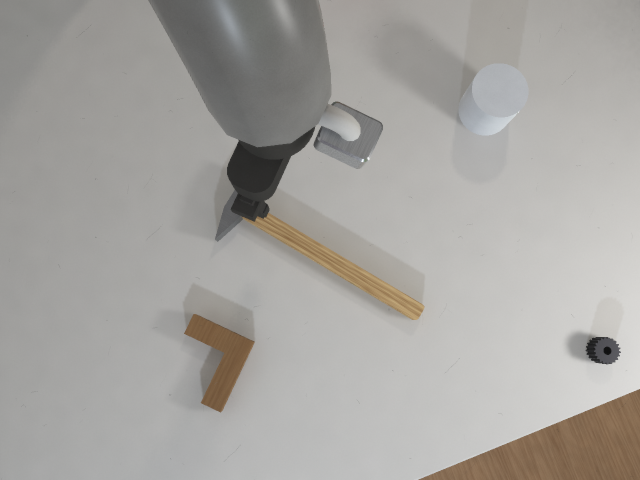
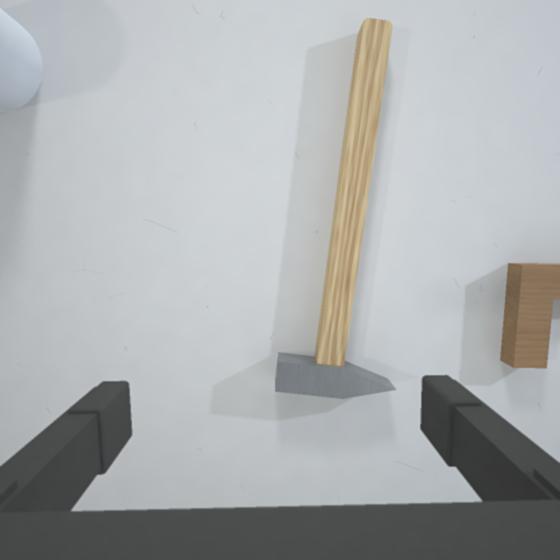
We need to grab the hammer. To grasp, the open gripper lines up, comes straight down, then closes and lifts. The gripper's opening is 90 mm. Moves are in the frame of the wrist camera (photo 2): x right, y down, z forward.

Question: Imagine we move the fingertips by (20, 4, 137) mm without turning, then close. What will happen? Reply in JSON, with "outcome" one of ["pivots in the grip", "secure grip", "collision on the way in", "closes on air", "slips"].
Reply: {"outcome": "secure grip"}

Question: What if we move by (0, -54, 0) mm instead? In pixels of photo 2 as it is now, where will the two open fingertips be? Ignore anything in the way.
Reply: (131, 236) and (420, 232)

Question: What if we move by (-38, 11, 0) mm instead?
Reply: (9, 442) and (299, 436)

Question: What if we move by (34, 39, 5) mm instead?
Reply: (244, 522) and (519, 516)

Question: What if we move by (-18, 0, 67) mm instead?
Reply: (148, 362) and (333, 359)

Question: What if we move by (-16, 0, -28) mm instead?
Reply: (21, 447) and (397, 440)

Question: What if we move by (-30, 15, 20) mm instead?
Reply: (69, 430) and (317, 425)

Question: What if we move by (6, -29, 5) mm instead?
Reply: (155, 314) and (433, 309)
